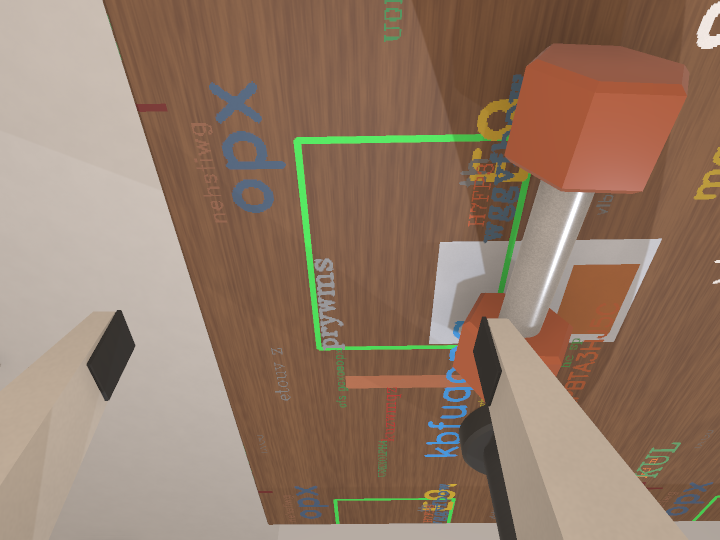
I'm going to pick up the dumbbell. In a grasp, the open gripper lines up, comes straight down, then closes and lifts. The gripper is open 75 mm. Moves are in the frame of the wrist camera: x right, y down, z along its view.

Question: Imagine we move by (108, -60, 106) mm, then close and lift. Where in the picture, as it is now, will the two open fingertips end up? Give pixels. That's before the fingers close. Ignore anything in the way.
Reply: (494, 162) and (664, 166)

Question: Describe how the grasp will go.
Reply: It slips out of the fingers as they lift.

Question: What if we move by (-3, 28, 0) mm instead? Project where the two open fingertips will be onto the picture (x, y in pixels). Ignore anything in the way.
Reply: (116, 456) and (464, 460)

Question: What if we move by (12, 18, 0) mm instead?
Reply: (185, 411) and (532, 416)

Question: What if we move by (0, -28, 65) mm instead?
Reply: (218, 224) and (432, 229)

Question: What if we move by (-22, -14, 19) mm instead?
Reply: (77, 262) and (371, 268)

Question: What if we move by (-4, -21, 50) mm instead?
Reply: (193, 243) and (427, 248)

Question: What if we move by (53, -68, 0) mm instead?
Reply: (373, 9) and (718, 19)
